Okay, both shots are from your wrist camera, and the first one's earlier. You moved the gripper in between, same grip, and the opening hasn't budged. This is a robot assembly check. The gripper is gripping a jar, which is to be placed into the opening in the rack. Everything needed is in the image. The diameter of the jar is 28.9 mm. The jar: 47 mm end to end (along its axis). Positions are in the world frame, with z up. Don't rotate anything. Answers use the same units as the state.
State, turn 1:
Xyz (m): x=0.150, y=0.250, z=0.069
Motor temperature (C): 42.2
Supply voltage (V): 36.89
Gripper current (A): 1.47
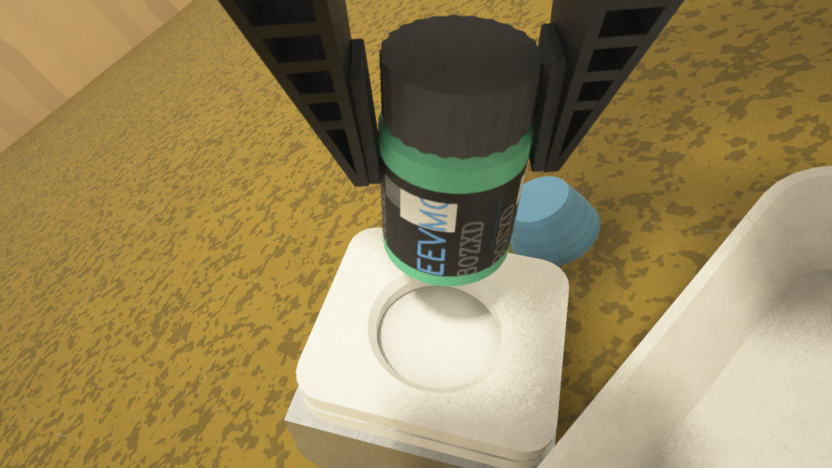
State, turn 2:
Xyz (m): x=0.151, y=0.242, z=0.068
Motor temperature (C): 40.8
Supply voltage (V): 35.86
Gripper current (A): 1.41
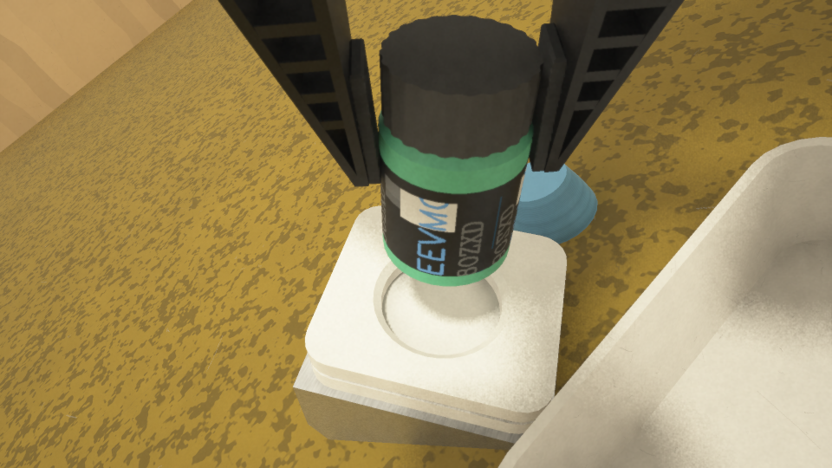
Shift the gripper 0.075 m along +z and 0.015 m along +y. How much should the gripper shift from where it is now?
x=0.000, y=0.015, z=0.075

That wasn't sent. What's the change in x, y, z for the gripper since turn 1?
x=0.001, y=-0.008, z=-0.001
